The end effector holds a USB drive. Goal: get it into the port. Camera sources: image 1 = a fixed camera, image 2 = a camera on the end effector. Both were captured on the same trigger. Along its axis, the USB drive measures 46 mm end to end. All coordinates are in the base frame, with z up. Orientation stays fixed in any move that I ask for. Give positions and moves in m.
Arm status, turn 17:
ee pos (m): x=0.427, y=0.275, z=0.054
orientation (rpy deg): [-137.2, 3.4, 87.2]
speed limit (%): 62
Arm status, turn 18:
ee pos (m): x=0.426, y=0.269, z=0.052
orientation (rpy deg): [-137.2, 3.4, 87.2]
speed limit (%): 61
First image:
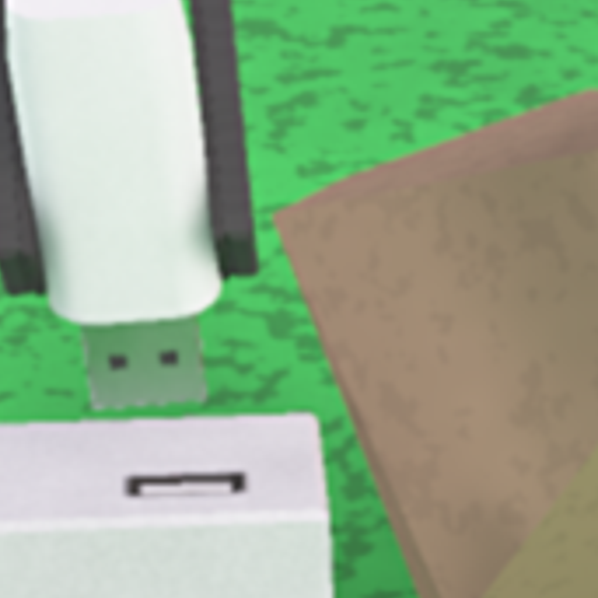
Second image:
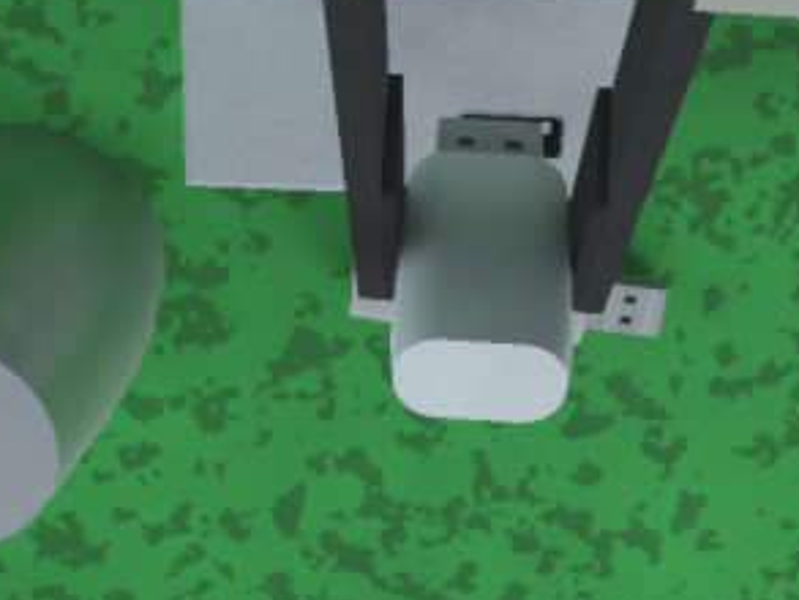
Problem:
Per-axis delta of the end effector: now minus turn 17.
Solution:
x=-0.001, y=-0.006, z=-0.002
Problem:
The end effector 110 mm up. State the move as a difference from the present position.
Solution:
x=0.000, y=0.000, z=0.110
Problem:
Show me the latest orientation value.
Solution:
[-137.2, 3.4, 87.2]
